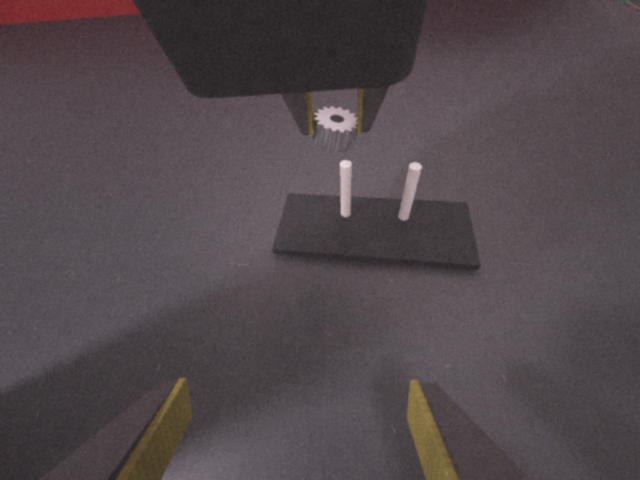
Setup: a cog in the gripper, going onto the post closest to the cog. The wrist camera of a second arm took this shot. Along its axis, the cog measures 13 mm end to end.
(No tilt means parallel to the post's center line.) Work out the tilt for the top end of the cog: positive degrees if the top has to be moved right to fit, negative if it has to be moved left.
-11°
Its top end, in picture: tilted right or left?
right
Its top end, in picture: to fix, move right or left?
left
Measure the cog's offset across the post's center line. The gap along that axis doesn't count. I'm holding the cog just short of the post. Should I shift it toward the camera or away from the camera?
I should shift it away from the camera.
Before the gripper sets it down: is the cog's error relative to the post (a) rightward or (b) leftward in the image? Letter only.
b
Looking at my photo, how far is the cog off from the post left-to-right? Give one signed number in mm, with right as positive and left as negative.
-7 mm
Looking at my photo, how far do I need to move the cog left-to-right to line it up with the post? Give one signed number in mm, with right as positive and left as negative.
+7 mm
